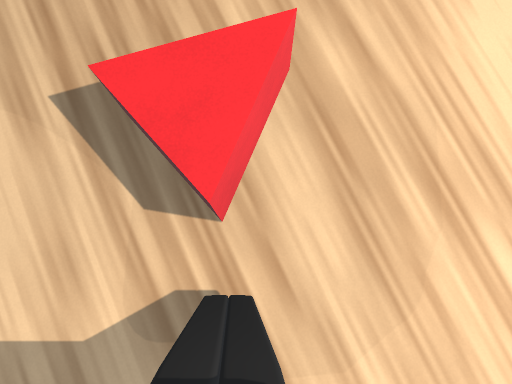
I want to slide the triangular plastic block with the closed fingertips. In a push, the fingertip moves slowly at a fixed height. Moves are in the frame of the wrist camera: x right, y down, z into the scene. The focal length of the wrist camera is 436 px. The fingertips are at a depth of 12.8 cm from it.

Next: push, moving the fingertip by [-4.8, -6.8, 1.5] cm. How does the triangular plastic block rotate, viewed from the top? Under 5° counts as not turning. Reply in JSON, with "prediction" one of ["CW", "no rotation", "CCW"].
{"prediction": "no rotation"}
